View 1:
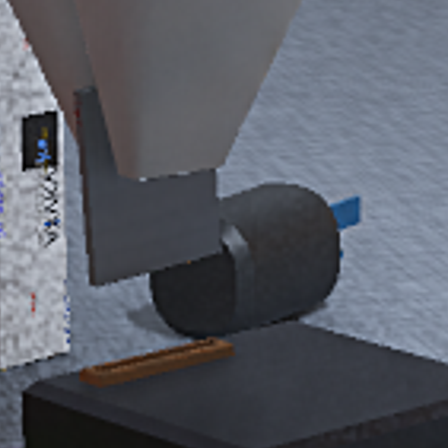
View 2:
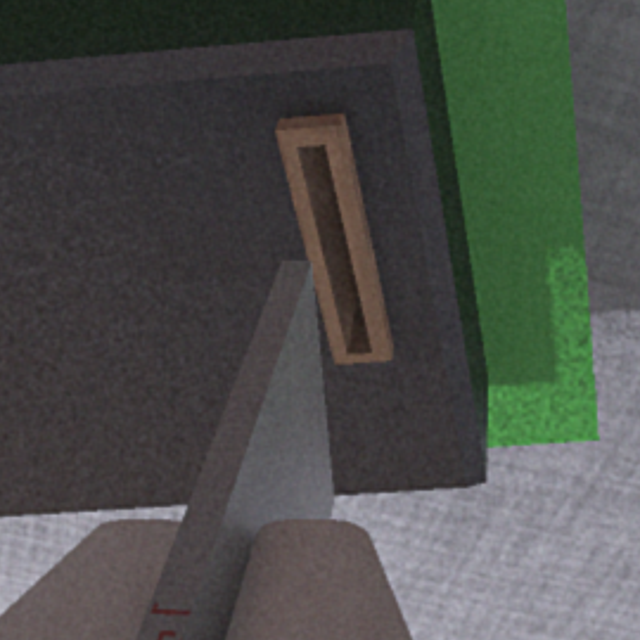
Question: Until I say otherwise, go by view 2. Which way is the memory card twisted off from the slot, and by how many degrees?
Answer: Clockwise, 6°

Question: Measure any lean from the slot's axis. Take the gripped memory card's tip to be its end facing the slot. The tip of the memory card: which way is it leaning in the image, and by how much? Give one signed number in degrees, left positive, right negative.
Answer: -4°

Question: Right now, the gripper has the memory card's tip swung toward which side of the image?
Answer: Right

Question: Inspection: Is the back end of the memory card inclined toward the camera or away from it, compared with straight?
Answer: The back end is inclined 4° toward the camera.

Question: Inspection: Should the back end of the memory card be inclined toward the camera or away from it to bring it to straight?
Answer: The back end should be inclined 4° away from the camera.

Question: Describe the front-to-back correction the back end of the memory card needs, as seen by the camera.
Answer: Leaning away from the camera
